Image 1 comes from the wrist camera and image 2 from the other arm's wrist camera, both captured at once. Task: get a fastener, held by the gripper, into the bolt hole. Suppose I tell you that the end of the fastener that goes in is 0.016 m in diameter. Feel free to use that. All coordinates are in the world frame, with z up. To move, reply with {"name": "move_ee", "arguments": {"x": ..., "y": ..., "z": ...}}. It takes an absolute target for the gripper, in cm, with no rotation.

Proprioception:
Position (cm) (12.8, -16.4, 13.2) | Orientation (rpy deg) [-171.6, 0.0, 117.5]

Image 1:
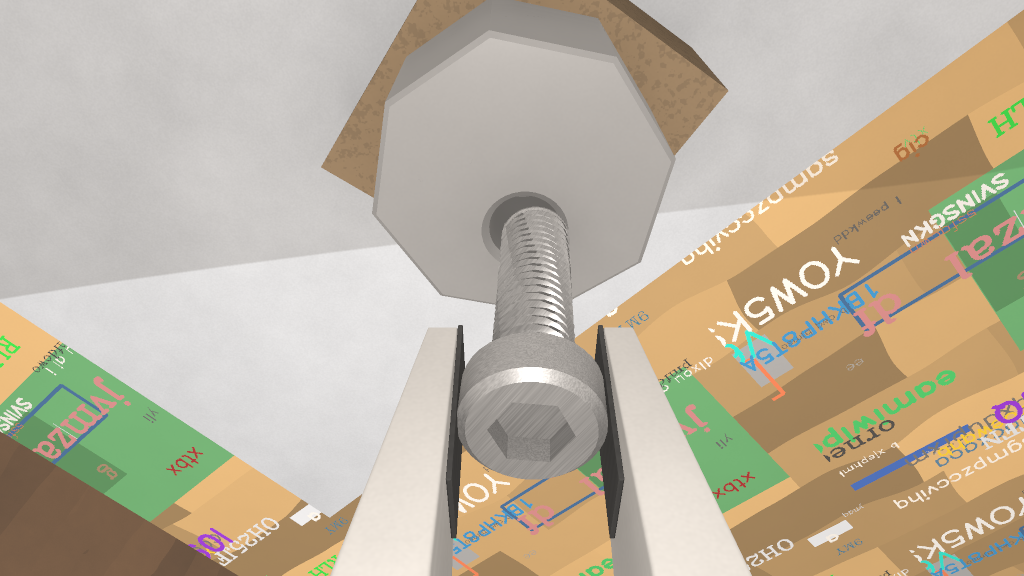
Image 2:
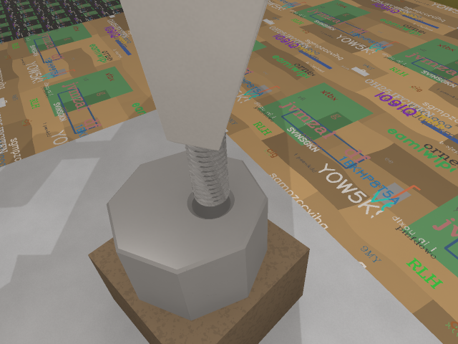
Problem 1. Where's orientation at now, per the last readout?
[-171.6, 0.0, 117.5]
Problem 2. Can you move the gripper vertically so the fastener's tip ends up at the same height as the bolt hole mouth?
{"name": "move_ee", "arguments": {"x": 12.8, "y": -16.4, "z": 13.0}}
